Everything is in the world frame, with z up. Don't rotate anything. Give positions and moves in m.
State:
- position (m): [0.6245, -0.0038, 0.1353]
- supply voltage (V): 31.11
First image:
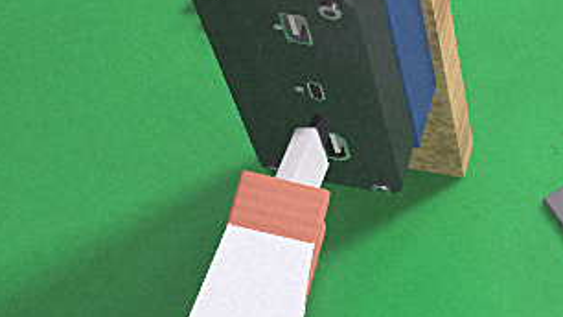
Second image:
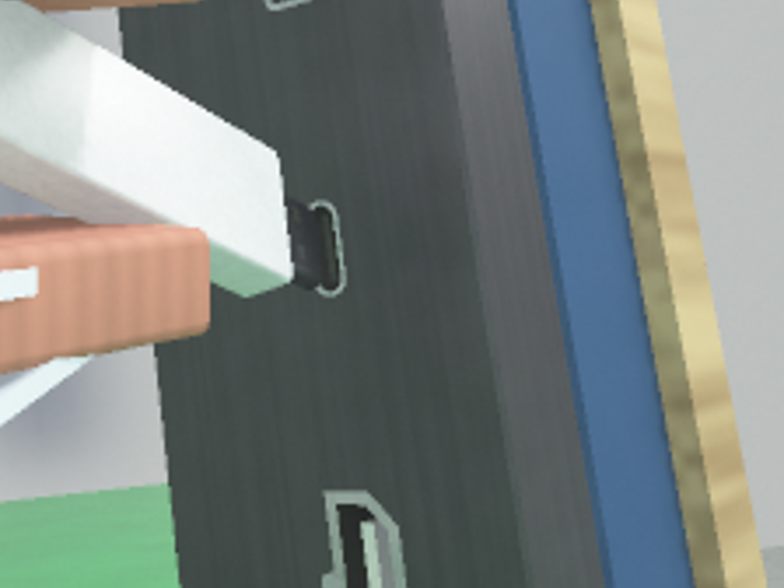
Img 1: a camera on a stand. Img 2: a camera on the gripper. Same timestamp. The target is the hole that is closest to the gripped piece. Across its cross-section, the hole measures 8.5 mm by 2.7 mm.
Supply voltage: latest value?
31.11 V
